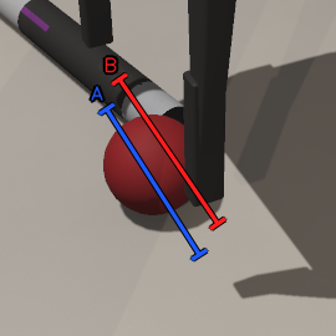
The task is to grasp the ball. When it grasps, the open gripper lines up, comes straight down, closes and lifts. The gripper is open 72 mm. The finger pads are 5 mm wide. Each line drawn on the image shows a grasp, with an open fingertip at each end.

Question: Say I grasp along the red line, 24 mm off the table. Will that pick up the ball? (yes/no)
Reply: no
